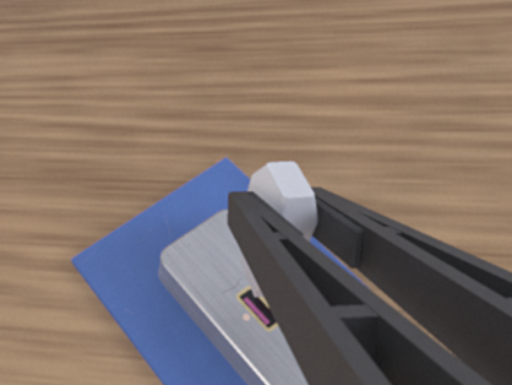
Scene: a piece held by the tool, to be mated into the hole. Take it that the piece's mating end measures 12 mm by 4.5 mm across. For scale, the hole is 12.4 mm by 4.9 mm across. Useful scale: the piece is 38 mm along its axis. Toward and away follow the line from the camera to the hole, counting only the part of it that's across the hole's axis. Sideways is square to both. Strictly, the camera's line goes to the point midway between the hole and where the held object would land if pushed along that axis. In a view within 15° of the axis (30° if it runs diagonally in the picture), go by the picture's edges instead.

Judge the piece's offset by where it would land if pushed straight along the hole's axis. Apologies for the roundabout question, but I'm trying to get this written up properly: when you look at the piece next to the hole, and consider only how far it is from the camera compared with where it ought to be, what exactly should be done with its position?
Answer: Move it farther from the camera
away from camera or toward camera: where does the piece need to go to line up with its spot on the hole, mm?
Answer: away from camera, 5.0 mm
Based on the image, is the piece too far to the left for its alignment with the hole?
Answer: Yes
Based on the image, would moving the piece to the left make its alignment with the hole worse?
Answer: Yes
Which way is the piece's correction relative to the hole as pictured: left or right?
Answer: Right
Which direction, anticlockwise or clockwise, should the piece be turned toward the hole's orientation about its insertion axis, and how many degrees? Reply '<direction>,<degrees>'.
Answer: anticlockwise,29
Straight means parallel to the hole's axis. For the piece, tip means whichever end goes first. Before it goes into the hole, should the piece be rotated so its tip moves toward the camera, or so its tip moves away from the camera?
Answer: It should be rotated so its tip moves away from the camera.
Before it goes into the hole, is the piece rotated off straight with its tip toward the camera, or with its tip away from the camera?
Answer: It's rotated with its tip toward the camera.
